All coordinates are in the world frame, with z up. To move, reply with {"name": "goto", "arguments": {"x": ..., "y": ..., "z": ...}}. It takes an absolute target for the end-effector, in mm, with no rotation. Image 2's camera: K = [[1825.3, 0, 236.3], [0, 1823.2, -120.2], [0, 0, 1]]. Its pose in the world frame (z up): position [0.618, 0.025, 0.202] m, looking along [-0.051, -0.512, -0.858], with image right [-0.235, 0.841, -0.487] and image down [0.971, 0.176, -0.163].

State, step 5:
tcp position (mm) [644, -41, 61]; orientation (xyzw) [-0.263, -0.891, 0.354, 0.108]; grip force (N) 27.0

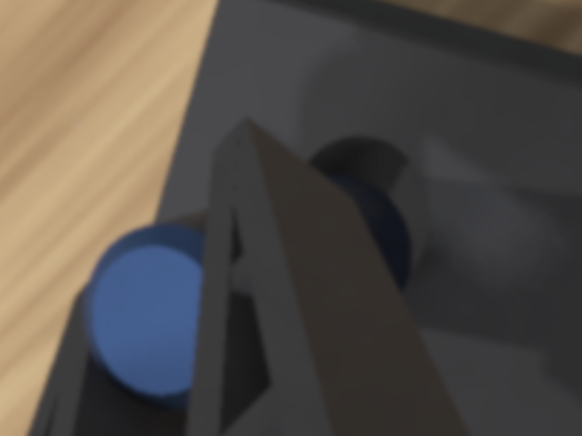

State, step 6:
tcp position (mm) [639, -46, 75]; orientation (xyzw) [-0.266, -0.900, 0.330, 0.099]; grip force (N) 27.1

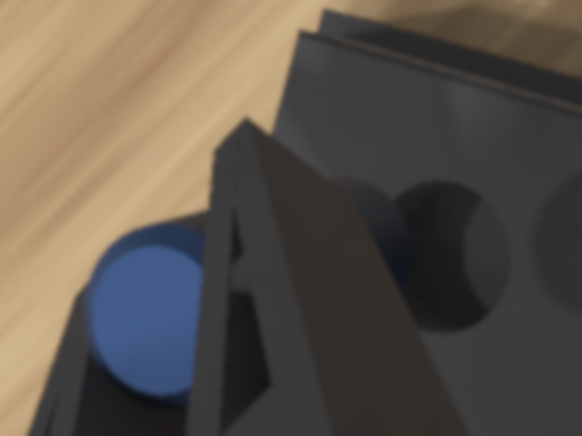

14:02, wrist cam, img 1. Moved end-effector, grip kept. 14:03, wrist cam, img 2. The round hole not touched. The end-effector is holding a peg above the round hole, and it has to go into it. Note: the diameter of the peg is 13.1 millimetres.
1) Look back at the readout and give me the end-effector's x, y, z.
[639, -46, 75]
